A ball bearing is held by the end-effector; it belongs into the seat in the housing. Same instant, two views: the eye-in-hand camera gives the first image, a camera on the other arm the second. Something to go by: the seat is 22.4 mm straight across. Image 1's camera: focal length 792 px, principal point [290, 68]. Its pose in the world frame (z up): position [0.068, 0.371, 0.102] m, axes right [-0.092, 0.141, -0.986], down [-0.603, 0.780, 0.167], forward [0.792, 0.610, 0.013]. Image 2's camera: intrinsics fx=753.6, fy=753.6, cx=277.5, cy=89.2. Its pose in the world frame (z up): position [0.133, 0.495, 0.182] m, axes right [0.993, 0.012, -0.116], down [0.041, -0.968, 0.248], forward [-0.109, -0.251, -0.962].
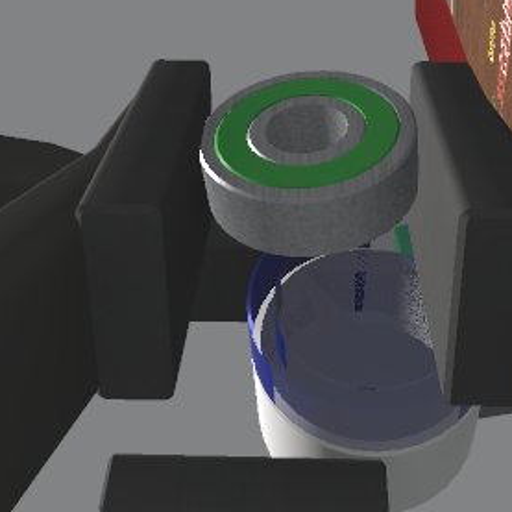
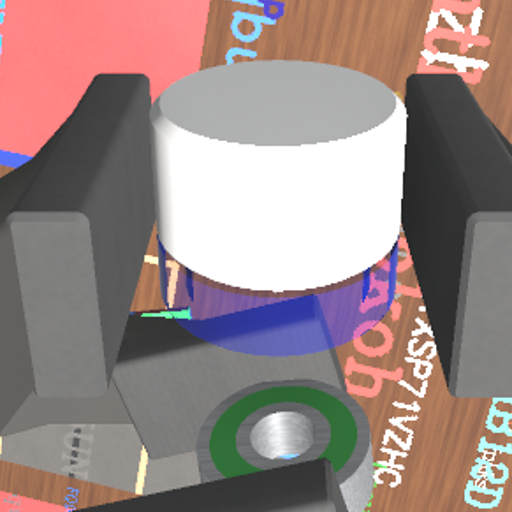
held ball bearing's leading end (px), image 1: [312, 180]
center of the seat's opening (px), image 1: [370, 295]
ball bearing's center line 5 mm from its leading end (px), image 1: [307, 141]
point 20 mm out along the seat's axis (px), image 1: [375, 172]
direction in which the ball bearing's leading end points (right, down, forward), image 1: [0.11, 0.85, 0.52]
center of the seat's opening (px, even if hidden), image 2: [277, 279]
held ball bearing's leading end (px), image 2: [283, 434]
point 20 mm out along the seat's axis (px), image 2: [277, 407]
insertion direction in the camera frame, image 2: [0.00, -0.94, -0.35]
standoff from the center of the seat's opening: 1.83 cm
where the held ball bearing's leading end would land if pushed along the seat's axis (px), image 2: [283, 311]
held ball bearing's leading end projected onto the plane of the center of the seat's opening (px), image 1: [315, 291]

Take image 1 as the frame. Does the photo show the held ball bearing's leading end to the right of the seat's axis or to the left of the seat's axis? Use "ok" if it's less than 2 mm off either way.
left

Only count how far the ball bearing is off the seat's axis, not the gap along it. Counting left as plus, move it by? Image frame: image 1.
-6.3 mm

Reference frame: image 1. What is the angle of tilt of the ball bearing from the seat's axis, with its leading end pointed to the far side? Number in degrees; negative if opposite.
-5.6

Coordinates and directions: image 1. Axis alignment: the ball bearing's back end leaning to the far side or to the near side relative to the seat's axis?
far side

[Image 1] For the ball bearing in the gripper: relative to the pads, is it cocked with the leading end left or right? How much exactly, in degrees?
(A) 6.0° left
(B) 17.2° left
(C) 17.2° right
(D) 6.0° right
D

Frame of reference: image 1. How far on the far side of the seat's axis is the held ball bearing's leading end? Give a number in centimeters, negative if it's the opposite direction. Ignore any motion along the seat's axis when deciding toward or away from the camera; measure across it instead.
+0.04

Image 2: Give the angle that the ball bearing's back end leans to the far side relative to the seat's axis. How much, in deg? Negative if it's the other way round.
-4.5

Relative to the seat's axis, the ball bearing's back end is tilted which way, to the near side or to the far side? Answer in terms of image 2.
near side

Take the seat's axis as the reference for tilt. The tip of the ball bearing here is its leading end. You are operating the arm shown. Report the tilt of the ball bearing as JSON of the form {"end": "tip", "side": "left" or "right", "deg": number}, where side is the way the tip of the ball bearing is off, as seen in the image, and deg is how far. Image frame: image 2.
{"end": "tip", "side": "left", "deg": 5.8}
